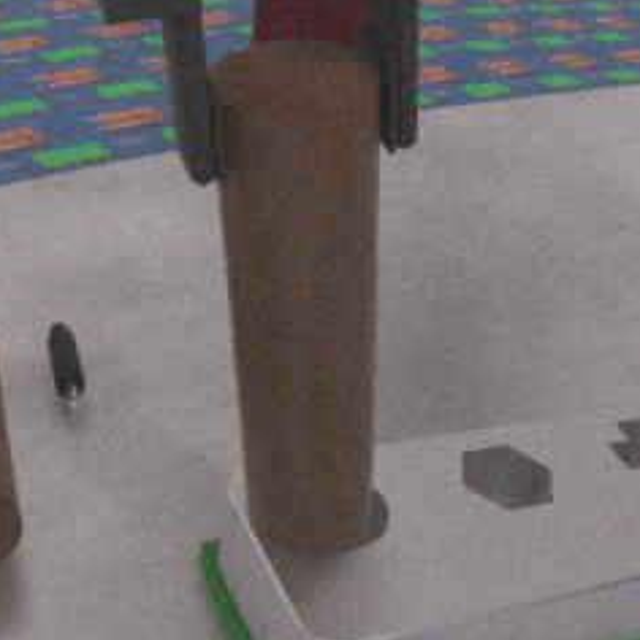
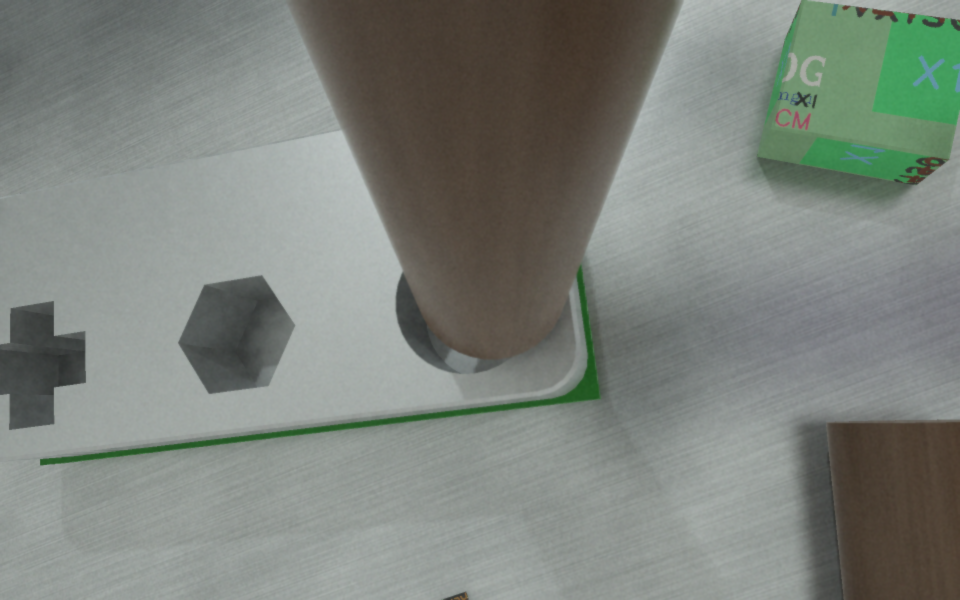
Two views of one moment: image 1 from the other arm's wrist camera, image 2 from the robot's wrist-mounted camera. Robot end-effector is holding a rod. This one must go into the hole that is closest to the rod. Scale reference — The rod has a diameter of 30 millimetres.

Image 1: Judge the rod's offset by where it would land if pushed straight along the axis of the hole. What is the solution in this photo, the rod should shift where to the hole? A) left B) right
B
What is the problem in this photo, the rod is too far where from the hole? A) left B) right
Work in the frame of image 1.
A
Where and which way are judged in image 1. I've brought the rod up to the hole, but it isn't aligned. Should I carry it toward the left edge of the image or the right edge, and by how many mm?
The right edge, 4.6 mm
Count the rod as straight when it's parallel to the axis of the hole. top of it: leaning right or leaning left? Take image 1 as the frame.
left
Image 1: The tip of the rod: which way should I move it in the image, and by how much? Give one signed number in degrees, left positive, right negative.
7°
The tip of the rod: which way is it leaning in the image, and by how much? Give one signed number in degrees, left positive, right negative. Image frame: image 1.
-7°
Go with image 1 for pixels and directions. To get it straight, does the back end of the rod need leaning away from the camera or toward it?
Away from the camera
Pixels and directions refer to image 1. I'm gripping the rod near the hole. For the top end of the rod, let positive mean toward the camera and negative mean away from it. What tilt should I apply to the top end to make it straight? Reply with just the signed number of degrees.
-9
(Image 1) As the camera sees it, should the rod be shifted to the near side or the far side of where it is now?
the far side
